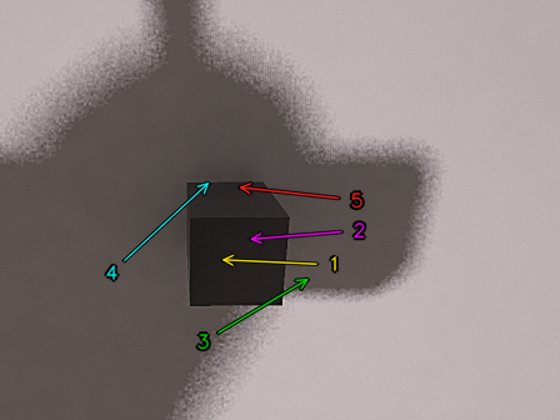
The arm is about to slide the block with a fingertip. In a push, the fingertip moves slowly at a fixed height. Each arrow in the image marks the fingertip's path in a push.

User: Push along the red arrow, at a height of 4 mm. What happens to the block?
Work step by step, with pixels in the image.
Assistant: The push goes from (338, 198) to (240, 187).
In the image, it goes mostly left.
The center of mass is at (230, 238). Projected to the push's height, it's at (225, 222).
The push's line passes above the center of mass.
Pushing left, above the center of mass, turns it counterclockwise.
Answer: It slides, and turns counterclockwise by about 45° (seen from above).
